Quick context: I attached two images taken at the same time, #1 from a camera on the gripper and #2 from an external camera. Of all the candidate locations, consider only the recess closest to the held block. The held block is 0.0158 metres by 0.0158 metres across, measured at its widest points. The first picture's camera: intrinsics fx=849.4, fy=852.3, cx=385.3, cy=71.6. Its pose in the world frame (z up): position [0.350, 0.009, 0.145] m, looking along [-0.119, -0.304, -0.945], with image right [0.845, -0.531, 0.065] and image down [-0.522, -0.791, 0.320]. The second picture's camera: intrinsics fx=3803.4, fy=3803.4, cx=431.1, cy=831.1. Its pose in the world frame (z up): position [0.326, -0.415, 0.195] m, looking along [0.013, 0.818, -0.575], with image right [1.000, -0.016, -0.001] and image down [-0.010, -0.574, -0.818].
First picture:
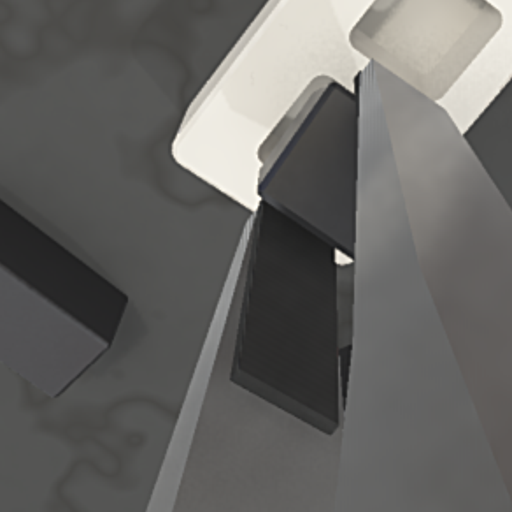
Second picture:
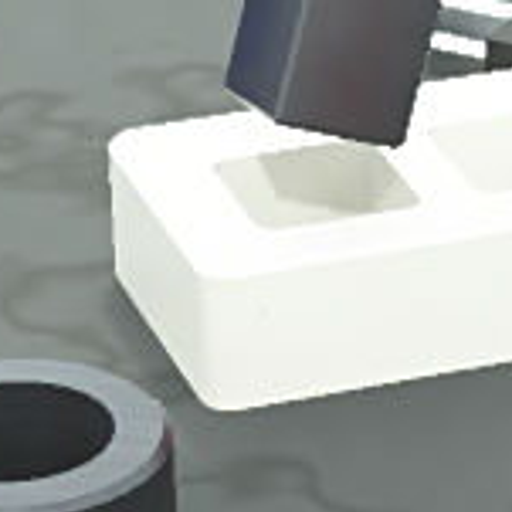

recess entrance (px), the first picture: (331, 145)
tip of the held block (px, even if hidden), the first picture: (327, 159)
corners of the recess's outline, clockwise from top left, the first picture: (320, 69), (411, 134), (342, 216), (251, 156)
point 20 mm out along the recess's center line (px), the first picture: (332, 201)
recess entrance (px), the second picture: (315, 183)
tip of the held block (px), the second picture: (312, 122)
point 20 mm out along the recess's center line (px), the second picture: (312, 8)
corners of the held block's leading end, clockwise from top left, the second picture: (229, 94), (346, 118), (396, 149), (276, 125)
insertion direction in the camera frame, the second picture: [0.00, 0.82, 0.57]
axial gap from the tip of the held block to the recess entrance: 0.68 cm
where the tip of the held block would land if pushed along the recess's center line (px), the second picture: (313, 179)
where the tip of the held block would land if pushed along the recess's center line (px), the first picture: (327, 142)
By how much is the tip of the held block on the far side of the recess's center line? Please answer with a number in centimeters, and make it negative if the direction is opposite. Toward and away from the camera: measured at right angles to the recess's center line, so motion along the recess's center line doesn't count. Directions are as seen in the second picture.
0.09
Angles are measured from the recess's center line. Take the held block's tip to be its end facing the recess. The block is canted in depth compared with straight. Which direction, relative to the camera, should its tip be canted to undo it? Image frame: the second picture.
Away from the camera
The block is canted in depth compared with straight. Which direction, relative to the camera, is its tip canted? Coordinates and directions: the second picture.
Toward the camera
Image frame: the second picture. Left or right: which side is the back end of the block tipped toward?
Right
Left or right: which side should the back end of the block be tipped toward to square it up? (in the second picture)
Left
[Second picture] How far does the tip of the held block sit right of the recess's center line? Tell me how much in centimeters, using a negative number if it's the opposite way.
-0.02
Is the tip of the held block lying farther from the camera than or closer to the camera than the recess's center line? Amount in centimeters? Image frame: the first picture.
closer, 0.06 cm
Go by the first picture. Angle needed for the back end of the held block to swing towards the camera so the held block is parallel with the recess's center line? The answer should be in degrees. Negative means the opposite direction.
-22
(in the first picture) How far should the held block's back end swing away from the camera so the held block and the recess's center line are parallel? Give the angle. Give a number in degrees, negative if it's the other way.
22
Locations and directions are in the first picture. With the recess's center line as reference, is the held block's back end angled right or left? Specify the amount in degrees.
right, 4 deg
